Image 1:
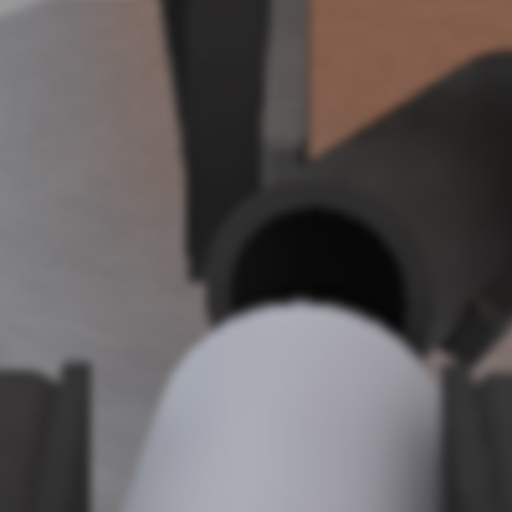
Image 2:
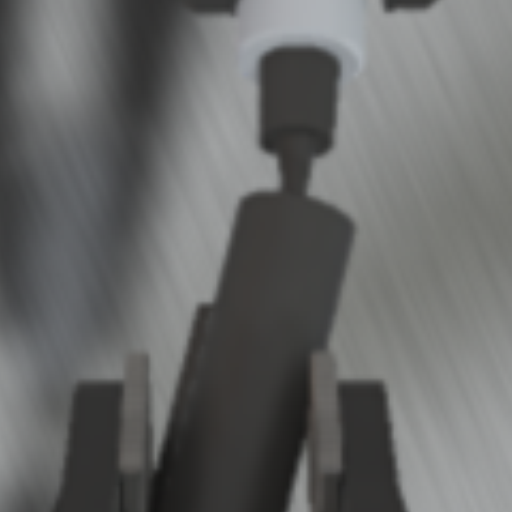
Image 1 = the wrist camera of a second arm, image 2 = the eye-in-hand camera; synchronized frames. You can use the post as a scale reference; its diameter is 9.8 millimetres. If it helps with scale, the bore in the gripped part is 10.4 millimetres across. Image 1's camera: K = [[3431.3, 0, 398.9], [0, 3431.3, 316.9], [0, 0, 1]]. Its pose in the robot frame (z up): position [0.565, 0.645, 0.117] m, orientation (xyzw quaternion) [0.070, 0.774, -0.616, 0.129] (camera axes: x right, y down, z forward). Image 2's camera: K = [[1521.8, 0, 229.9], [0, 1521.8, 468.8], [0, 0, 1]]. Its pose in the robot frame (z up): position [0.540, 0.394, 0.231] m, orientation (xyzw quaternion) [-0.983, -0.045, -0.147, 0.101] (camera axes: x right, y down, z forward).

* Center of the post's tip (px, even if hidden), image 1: [321, 354]
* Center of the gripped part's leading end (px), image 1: [318, 297]
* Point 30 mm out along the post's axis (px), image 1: [349, 223]
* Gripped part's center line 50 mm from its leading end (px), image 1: [495, 155]
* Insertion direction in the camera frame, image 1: [-0.04, 0.27, -0.96]
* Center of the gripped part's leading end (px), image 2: [297, 214]
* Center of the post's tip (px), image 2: [293, 196]
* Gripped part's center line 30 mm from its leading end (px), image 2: [233, 472]
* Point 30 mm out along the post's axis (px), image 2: [283, 451]
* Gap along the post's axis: 3.3 mm
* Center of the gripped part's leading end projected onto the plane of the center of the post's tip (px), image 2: [298, 187]
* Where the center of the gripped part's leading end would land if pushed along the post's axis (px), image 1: [314, 312]

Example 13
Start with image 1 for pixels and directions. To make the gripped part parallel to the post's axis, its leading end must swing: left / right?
Right

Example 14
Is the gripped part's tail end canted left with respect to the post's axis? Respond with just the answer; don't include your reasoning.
No

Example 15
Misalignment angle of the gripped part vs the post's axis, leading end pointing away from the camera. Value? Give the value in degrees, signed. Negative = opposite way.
-1

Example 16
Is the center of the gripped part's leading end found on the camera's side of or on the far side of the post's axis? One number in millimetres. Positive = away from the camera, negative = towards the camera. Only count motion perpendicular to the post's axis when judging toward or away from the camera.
-2.3

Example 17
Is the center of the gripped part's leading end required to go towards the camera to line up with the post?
No
